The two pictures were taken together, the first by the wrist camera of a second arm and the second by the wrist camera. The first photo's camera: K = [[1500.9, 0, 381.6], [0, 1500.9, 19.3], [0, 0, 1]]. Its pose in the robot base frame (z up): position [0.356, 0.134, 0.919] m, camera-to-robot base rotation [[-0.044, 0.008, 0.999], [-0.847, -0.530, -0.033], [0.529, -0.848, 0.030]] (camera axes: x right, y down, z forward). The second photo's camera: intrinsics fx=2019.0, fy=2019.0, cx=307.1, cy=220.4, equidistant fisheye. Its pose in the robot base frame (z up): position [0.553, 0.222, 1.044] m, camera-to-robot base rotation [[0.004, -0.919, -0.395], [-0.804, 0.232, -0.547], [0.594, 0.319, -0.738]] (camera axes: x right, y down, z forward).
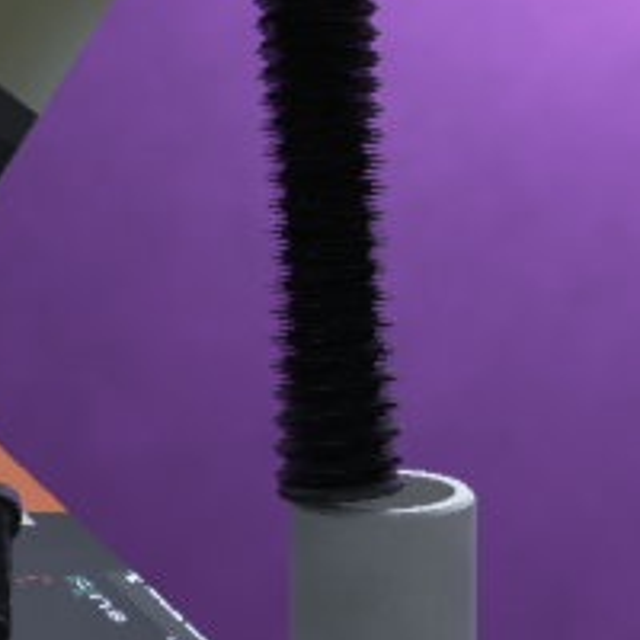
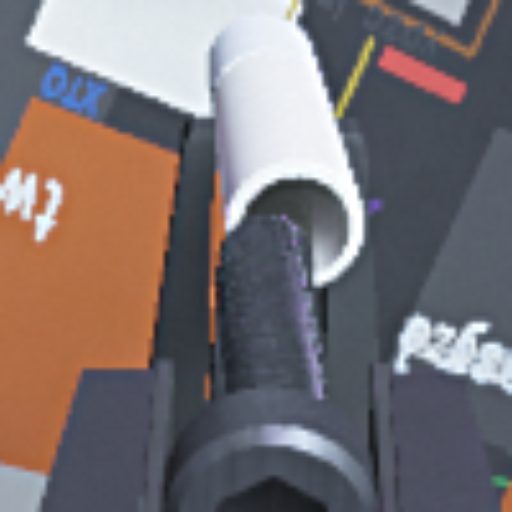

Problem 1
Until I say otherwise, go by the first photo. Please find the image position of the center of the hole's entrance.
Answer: (382, 490)
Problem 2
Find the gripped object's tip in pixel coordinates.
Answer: (341, 492)
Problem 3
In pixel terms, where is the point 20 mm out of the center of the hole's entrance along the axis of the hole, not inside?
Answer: (382, 227)
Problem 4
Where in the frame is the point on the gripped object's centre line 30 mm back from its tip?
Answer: (320, 91)
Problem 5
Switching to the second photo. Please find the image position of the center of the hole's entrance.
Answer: (295, 227)
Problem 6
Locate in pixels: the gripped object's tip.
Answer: (264, 258)
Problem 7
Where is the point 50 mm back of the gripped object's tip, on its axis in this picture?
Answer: (269, 437)
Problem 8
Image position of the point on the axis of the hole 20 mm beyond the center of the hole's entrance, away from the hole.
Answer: (311, 302)
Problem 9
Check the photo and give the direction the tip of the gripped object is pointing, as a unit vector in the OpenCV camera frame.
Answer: [-0.03, -0.26, 0.96]
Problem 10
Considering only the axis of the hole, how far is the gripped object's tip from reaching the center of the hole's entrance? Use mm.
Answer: 1 mm
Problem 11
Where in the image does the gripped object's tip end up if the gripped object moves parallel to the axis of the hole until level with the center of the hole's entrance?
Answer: (264, 256)
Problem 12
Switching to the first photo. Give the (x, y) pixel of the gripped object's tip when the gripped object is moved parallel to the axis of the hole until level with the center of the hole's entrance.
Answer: (341, 500)
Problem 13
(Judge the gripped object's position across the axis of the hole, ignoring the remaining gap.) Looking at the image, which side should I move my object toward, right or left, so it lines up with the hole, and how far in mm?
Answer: Right, 3 mm
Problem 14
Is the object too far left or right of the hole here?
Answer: left
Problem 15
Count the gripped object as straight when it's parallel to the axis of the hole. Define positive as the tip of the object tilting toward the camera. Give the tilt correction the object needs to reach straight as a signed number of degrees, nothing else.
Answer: -5
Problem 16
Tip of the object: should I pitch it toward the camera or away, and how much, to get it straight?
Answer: Away, 5°
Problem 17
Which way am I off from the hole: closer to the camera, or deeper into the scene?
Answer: Closer to the camera.
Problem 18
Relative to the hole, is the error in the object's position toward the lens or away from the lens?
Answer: Toward the lens
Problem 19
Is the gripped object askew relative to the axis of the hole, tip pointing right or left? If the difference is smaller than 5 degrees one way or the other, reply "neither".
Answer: neither
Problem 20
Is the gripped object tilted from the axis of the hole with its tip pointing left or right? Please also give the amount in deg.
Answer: Right, 3 degrees
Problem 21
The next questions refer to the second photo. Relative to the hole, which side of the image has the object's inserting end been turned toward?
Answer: Right
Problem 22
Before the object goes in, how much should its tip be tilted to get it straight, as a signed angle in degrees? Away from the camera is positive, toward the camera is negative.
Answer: -5°
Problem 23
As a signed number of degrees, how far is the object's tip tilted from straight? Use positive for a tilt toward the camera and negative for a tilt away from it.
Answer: -5°
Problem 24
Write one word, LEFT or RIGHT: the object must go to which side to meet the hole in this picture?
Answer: RIGHT
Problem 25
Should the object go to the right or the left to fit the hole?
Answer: It should go to the right.
